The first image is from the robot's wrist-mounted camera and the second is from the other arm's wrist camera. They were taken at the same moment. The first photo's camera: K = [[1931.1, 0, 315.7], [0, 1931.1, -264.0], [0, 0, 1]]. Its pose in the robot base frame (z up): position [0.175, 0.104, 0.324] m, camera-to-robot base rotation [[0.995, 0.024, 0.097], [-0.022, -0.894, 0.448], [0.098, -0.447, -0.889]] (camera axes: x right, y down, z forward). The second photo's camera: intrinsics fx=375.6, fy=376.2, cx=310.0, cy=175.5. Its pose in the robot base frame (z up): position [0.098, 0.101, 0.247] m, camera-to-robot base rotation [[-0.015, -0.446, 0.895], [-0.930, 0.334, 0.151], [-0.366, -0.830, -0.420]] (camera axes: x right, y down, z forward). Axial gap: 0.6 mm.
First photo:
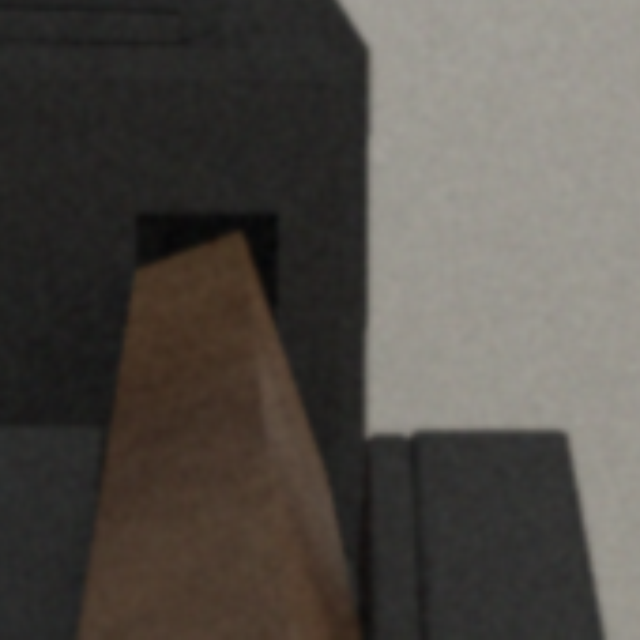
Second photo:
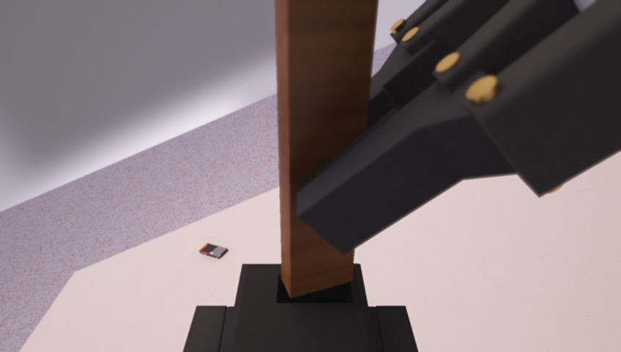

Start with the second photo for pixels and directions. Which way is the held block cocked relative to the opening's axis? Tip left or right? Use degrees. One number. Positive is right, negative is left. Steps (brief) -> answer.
Tip at [316, 281]
50 mm back along its center line: [322, 123]
If it were straight, that would be at [321, 126]
The difference has a component of 0.3 px right
At about 4.3 px/mm, that's 0.3 / 4.3 = 0.1 mm
Its back end leans asin(0.1 / 50) = 0° that way
Answer: 0

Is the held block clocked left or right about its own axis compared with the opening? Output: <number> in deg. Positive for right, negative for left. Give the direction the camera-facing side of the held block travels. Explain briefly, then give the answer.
Across its tip, its midline runs from [288, 289] to [343, 274]
Matched to the opening, that would run from [286, 281] to [346, 281]
So it's rolled about 20° right
Answer: +20

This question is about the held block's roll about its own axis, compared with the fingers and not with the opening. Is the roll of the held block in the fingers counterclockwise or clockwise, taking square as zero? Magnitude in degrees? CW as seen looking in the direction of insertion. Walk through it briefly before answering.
Across its tip, its midline runs from [288, 289] to [343, 274]
Square in the fingers, that would run from [286, 281] to [346, 281]
So it's rolled about 20° counterclockwise
Answer: 20° counterclockwise

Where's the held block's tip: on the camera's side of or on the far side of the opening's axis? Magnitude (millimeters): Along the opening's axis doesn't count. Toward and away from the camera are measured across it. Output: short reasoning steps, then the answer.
The second photo: tip at [316, 281], opening at [314, 288]
The first photo: tip at [231, 371], opening at [205, 358]
Let g be the gap along the axis, d the offset away from the second photo's camera, and s the offset to the right in the second photo
s ≈ 0.7 mm
In the second photo it looks 1.9 mm out along the axis: 0.68 g + 0.73 d = 1.9
In the first photo it looks 2.1 mm across the axis (right is positive): 1.0 d + 0.06 s = 2.1
Solving: g = 0.6 mm, d = 2.1 mm
Answer: 2.1 mm to the far side

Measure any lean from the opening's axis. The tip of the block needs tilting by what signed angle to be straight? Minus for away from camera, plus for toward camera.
-2°

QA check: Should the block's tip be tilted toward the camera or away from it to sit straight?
The tip should be tilted 2° away from the camera.

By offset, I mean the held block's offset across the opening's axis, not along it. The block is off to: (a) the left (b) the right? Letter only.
b
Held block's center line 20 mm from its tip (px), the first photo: [236, 449]
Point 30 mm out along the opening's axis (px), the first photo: [189, 481]
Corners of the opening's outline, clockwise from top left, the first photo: [136, 212], [278, 213], [274, 506], [130, 506]
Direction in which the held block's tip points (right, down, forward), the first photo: [-0.06, 0.07, 1.00]
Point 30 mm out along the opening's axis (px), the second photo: [316, 204]
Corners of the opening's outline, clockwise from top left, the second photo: [278, 274], [348, 274], [353, 302], [276, 303]
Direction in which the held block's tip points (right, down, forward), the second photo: [-0.02, 0.88, 0.48]
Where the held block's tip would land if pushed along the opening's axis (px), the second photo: [316, 283]
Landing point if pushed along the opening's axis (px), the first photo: [231, 369]

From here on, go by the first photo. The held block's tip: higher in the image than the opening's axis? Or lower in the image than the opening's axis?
Lower

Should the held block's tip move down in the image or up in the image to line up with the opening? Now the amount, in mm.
0.8 mm up
